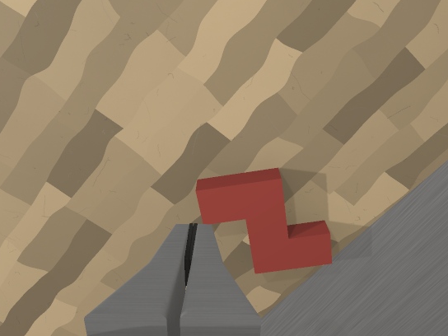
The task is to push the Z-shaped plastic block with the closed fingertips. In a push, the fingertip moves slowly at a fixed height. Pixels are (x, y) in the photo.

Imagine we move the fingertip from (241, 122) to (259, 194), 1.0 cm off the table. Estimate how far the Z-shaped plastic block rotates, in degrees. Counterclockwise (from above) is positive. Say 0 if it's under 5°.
0

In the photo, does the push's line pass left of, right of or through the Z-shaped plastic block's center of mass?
Through it

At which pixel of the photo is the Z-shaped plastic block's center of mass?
(266, 222)

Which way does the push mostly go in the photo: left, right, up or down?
down
